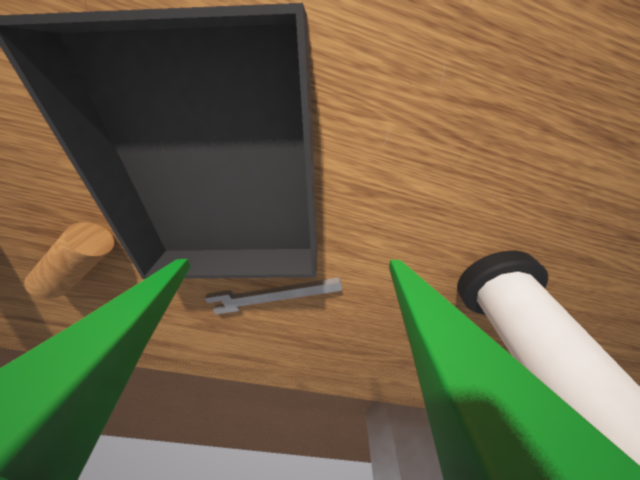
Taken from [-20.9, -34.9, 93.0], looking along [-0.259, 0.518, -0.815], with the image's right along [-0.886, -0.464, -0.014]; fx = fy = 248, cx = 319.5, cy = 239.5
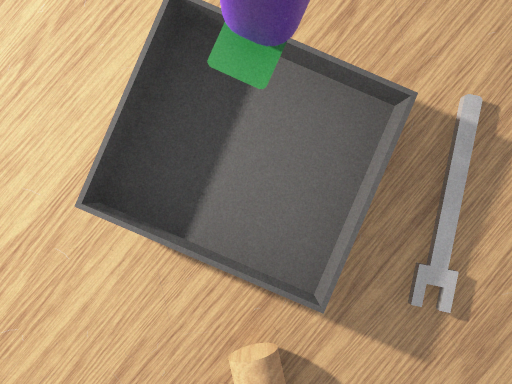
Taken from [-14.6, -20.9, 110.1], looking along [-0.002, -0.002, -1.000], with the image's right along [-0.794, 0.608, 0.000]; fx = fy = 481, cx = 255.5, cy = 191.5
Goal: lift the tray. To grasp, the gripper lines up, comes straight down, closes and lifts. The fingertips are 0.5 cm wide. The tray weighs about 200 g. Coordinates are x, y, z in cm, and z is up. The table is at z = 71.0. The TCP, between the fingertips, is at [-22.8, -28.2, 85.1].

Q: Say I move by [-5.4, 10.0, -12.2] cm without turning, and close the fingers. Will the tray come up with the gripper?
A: No.

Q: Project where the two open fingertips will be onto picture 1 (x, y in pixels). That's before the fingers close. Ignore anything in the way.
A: [271, 269] and [349, 269]

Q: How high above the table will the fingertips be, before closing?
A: 2.0 cm
